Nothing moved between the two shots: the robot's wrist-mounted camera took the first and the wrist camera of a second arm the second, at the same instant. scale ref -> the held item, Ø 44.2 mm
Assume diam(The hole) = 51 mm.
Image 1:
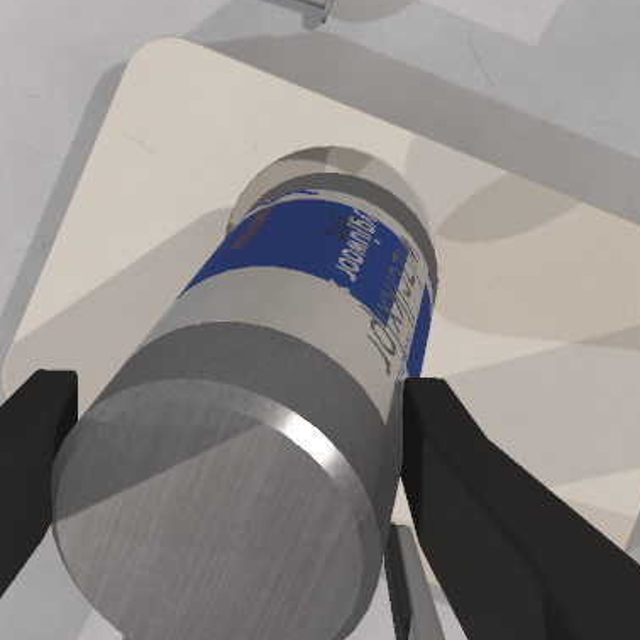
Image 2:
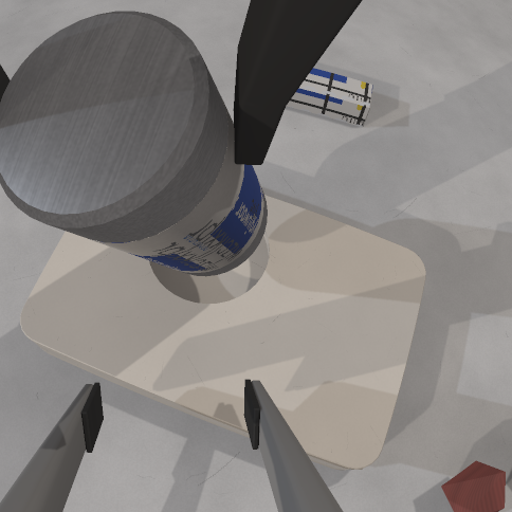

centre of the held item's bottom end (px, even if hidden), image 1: [334, 269]
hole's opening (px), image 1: [329, 251]
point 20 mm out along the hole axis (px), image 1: [334, 255]
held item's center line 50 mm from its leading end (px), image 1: [281, 381]
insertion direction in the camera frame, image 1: [0.00, 0.01, 1.00]
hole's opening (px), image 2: [208, 246]
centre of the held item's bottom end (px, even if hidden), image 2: [206, 216]
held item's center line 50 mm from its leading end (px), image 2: [162, 174]
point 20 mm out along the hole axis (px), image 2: [208, 222]
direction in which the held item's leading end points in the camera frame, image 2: [0.25, 0.01, 0.97]
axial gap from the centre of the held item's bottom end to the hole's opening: 2.9 cm
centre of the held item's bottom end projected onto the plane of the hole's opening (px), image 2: [207, 252]
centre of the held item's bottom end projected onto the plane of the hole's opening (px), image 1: [327, 262]
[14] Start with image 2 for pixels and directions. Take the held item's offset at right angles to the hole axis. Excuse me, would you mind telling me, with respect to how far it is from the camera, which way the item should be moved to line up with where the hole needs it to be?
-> Farther from the camera
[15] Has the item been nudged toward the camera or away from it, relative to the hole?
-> Toward it
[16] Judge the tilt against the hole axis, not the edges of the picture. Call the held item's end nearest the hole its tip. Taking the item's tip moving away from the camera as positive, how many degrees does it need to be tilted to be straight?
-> -19°
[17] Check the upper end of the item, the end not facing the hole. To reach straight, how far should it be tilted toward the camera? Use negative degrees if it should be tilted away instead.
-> -19°
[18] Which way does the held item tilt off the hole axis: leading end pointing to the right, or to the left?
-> right
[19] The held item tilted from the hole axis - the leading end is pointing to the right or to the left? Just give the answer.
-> right
